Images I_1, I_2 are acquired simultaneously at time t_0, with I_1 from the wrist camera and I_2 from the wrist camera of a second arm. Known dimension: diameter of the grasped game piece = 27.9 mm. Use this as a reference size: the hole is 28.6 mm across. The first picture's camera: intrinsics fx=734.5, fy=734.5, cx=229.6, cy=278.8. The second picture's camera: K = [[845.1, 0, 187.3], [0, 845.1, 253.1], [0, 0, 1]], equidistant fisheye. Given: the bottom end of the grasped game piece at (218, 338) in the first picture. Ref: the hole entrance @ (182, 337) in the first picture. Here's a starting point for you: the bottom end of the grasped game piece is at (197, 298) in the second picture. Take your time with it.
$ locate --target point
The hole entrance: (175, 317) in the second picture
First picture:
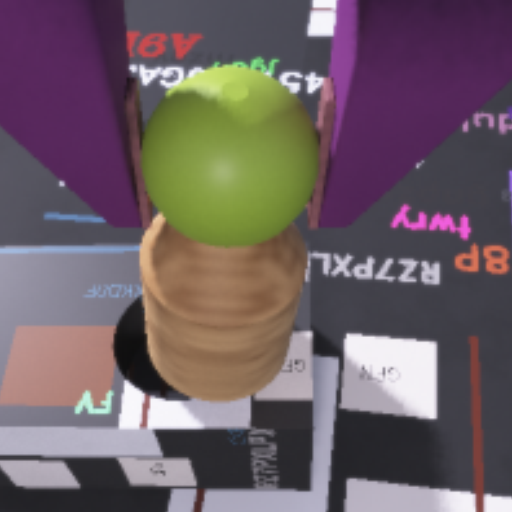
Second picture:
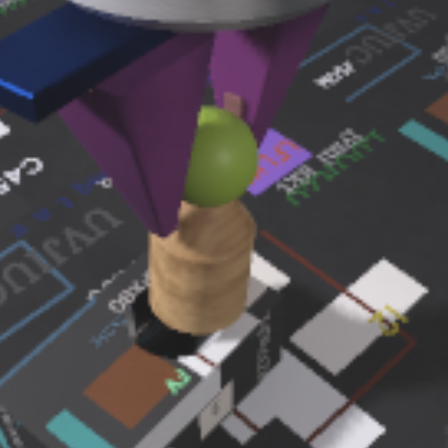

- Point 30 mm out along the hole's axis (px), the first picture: (160, 245)
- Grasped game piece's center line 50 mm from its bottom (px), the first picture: (229, 163)
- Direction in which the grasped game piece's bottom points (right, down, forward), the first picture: [-0.05, 0.56, 0.83]
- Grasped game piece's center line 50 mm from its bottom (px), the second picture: (207, 160)
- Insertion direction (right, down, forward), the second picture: [0.05, 0.67, 0.74]
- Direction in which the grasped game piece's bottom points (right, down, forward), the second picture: [-0.04, 0.72, 0.69]
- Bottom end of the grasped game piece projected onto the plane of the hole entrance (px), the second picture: (198, 304)
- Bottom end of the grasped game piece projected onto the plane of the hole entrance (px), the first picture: (219, 345)

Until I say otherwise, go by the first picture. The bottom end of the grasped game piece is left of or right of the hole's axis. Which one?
Right

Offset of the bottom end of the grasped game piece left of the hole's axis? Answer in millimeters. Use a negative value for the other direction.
-7

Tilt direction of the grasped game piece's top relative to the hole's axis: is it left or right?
Right

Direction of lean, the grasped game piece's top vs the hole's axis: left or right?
Right

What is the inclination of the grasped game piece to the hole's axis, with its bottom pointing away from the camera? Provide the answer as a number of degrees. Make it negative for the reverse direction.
+3

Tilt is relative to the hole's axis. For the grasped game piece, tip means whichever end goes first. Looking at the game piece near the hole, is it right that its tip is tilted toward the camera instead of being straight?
No

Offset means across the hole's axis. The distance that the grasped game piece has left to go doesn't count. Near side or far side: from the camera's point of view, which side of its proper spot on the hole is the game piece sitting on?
Near side

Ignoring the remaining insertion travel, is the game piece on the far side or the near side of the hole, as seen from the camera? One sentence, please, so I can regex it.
It is on the near side.
